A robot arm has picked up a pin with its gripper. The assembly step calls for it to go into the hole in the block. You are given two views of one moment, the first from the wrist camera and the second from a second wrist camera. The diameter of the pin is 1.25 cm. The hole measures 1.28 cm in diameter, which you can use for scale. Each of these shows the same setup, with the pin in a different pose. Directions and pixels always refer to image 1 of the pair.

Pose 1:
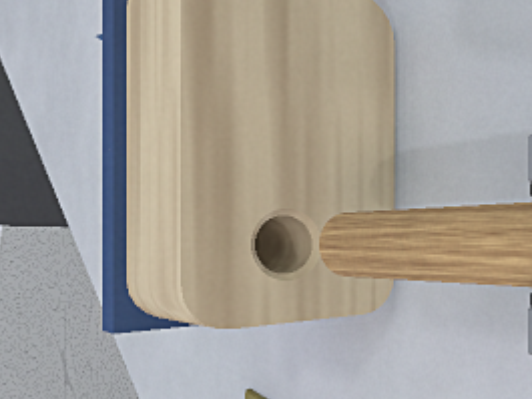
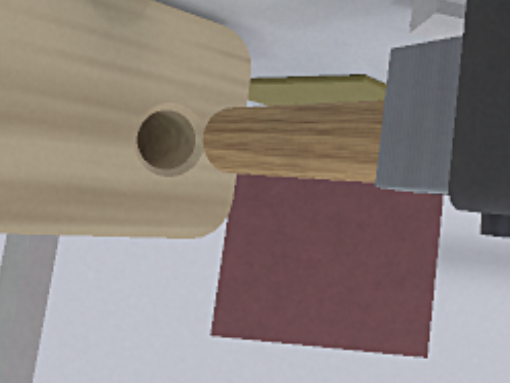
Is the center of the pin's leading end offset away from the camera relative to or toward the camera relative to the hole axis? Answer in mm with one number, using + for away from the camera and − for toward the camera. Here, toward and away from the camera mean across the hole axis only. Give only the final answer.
0
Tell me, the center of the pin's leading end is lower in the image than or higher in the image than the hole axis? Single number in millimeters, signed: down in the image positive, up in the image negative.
0
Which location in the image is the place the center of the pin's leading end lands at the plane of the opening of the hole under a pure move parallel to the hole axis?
(288, 244)

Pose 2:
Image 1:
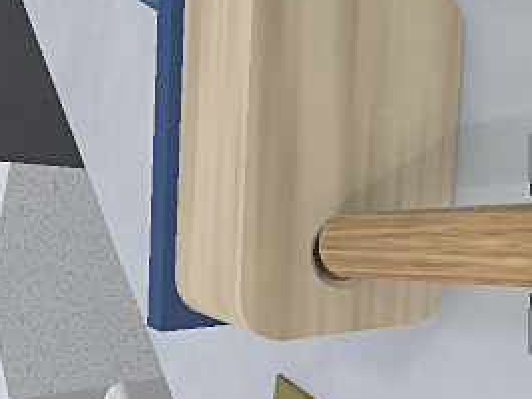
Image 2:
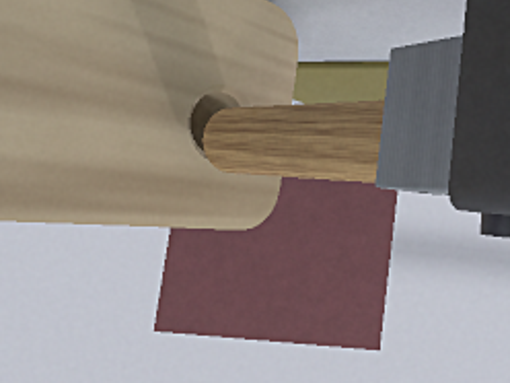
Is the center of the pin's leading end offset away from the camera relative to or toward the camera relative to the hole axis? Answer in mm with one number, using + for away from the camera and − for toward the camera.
-4
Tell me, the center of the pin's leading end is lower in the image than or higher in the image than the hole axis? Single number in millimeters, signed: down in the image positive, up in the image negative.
-1
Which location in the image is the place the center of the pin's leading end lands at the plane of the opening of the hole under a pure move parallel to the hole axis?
(331, 242)

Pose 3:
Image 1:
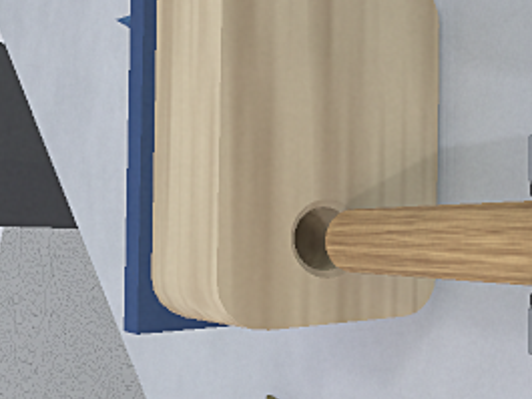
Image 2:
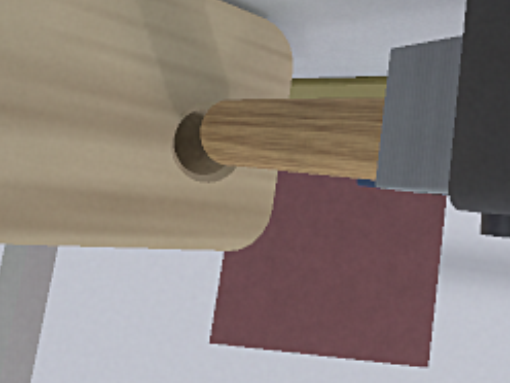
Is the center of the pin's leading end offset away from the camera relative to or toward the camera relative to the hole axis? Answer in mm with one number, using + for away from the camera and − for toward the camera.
+2
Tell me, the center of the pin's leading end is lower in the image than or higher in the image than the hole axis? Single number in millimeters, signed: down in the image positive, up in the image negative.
0
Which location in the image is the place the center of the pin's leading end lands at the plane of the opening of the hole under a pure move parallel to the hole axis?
(337, 240)

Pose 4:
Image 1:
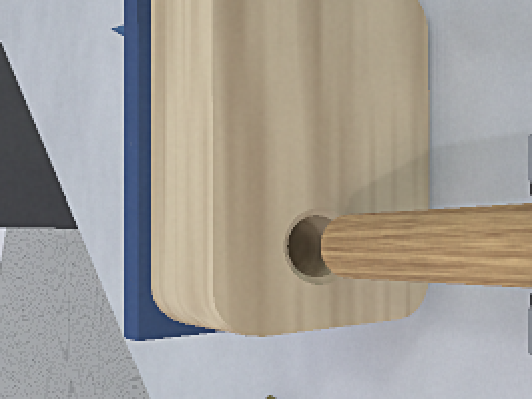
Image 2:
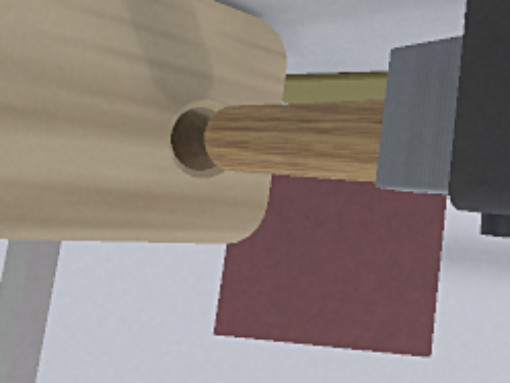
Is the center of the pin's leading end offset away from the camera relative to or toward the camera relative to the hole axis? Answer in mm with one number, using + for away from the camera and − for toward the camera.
0
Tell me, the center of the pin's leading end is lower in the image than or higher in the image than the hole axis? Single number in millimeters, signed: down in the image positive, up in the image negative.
0
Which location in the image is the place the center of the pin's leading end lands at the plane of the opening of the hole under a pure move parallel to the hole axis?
(322, 246)

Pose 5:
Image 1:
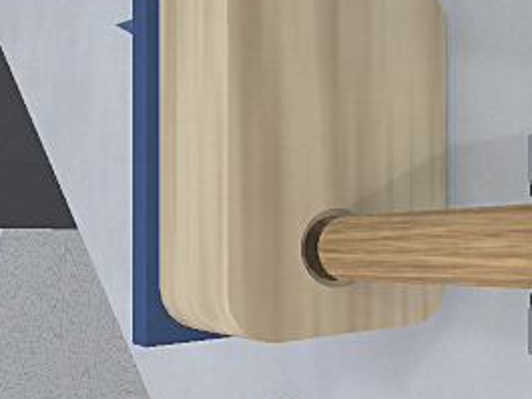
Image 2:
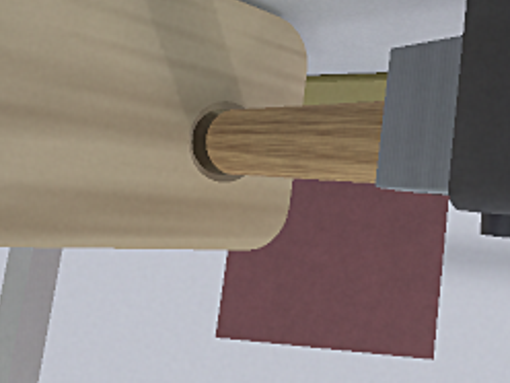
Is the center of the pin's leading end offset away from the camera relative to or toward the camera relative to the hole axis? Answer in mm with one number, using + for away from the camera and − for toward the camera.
0
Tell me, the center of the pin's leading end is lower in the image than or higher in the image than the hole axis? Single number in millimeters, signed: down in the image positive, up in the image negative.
0
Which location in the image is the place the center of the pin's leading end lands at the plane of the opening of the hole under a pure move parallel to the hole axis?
(338, 248)

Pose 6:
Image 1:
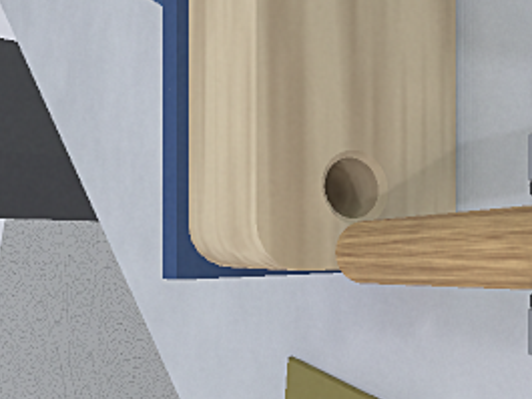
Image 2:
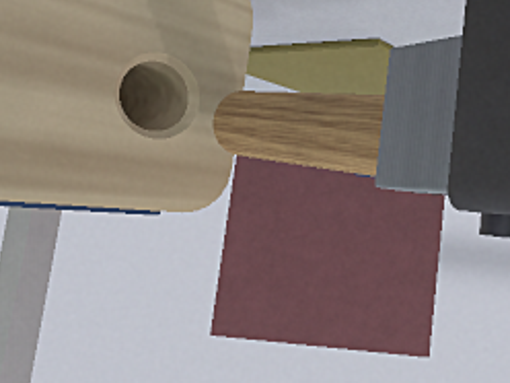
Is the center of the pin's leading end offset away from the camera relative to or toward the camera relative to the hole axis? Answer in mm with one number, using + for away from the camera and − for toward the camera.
-4
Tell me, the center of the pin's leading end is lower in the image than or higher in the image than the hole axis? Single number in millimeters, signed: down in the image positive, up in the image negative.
+13
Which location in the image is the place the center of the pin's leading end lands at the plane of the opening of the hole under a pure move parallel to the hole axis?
(345, 252)
